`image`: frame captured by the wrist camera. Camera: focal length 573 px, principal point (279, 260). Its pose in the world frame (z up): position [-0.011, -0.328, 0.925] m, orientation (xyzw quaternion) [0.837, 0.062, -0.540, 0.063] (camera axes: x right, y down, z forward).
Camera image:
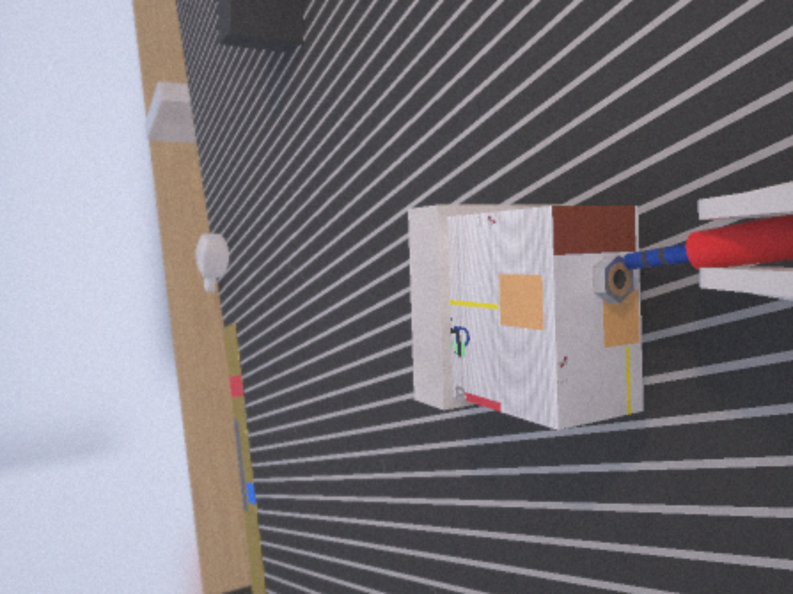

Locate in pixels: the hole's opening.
(619, 279)

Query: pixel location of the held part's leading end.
(626, 261)

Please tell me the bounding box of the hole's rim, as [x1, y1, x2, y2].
[612, 269, 626, 289]

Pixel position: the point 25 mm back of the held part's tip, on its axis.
(768, 240)

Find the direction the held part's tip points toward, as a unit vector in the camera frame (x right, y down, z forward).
[-0.40, 0.15, 0.91]

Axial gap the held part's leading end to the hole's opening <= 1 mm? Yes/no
yes

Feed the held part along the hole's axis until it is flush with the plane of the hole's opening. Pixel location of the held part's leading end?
(625, 261)

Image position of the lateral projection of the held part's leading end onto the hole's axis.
(621, 279)

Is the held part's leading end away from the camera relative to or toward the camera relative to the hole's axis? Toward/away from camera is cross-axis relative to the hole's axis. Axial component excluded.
away

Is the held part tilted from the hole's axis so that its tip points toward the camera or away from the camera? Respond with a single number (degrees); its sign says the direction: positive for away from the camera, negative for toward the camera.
+1

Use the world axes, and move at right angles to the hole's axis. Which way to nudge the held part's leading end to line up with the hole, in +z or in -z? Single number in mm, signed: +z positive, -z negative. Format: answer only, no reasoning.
+2

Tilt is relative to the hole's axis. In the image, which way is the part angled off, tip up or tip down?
Tip down

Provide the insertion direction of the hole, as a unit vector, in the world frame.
[-0.98, -0.17, 0.00]

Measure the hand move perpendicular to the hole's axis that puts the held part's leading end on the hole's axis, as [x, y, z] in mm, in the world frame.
[0.6, -3.4, 1.9]

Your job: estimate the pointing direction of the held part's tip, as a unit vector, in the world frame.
[-0.95, -0.32, 0.00]
